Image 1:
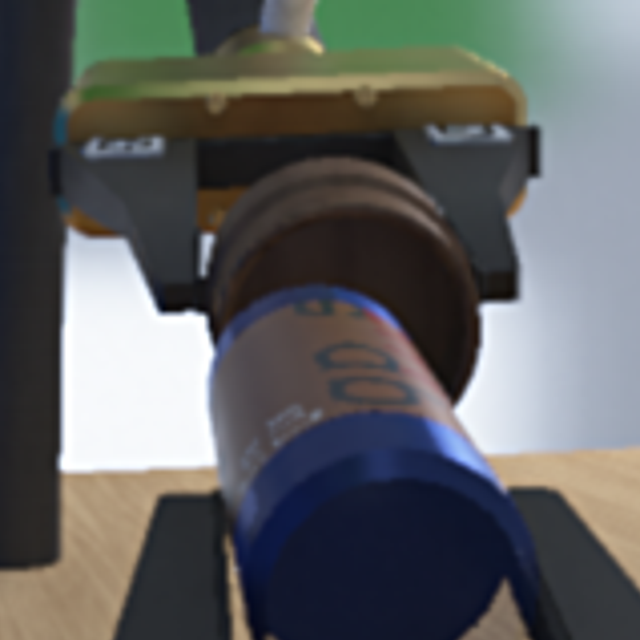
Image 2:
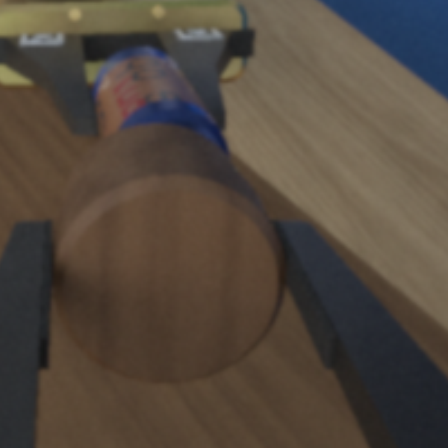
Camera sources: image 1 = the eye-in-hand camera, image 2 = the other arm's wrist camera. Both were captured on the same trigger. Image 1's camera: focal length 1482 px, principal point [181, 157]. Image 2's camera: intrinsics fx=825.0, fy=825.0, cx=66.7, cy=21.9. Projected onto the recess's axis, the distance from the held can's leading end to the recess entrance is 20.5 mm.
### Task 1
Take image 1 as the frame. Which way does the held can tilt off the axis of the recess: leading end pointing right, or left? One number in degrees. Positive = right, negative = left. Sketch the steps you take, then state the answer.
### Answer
Leading end at [310, 385]
50 mm back along its center line: [380, 564]
If it were straight, that would be at [348, 557]
The difference has a component of 29.7 px right
At about 10.61 px/mm, that's 29.7 / 10.61 = 2.8 mm
Its tail end leans asin(2.8 / 50) = 3° that way, so its leading end points left
Answer: -3
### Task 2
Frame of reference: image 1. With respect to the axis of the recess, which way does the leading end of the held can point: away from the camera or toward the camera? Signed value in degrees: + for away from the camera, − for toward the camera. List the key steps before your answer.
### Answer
Leading end at [310, 385]
50 mm back along its center line: [380, 564]
If it were straight, that would be at [348, 557]
The difference has a component of 15.4 px away from the camera
At about 10.02 px/mm, that's 15.4 / 10.02 = 1.5 mm
Its tail end leans asin(1.5 / 50) = 2° that way, so its leading end points toward the camera
Answer: -2
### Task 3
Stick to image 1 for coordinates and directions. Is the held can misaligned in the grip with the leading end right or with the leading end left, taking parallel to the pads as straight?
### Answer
Left
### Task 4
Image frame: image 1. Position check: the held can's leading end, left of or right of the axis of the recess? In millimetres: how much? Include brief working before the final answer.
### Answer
Leading end at [310, 385], recess at [348, 335]
Gap along the axis ≈ 20.5 mm
Pushed straight in, it lands at [299, 338]
Its miss has a component of 48.2 px left
Scale that way ≈ 7.1 px/mm
Offset = 48.2 / 7.1 = 6.8 mm
Answer: Left, 6.8 mm
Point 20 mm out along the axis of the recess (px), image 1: [364, 381]
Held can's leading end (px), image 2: [174, 167]
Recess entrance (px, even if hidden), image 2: [153, 208]
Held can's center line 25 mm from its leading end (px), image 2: [156, 128]
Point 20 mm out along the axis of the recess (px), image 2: [144, 167]
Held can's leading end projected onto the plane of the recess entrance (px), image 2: [186, 209]
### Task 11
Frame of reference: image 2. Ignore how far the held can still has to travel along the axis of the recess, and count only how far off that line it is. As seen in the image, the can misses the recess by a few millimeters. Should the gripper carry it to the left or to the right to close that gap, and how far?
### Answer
To the left, 6.7 mm
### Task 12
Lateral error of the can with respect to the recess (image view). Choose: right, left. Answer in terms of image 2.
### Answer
Right
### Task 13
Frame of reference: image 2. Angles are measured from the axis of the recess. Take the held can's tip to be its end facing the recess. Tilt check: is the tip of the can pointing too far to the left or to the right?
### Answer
right
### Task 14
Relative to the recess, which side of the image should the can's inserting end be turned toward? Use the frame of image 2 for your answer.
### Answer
Left
